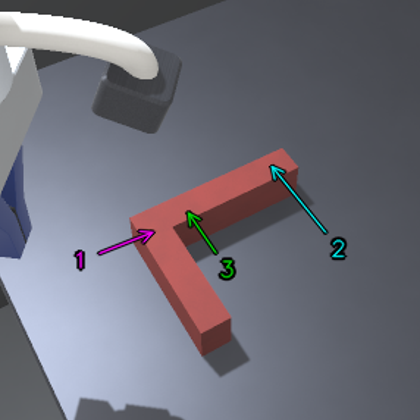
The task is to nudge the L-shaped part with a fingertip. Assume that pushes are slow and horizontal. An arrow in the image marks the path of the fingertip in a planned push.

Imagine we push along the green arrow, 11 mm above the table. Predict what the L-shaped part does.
It slides along with almost no turn.
